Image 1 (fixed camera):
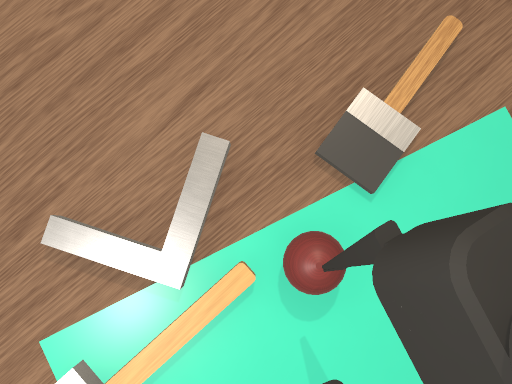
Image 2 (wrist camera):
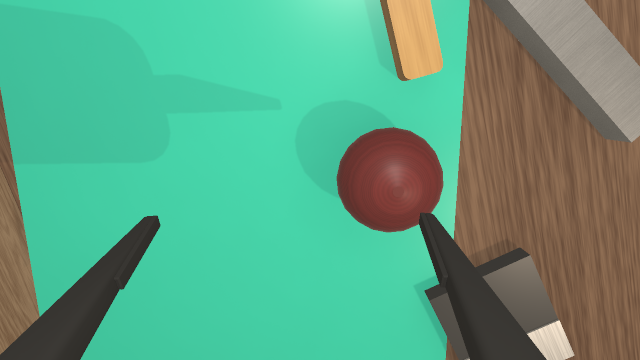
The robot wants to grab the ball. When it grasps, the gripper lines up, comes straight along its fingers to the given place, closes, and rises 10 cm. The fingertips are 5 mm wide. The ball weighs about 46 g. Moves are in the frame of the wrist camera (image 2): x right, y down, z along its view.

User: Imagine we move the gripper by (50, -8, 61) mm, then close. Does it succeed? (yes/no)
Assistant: yes

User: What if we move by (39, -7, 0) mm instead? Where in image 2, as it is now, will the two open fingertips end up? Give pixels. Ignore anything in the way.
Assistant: (270, 199) and (531, 196)

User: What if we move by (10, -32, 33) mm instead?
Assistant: (215, 138) and (422, 135)

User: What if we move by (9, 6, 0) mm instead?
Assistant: (185, 236) and (445, 234)

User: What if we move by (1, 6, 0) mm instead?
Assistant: (161, 238) and (420, 235)

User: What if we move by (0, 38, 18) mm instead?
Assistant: (178, 311) and (407, 310)

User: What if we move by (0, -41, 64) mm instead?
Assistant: (212, 127) and (386, 125)

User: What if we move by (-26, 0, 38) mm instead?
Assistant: (138, 211) and (339, 209)

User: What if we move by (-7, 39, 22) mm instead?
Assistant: (164, 309) and (386, 308)
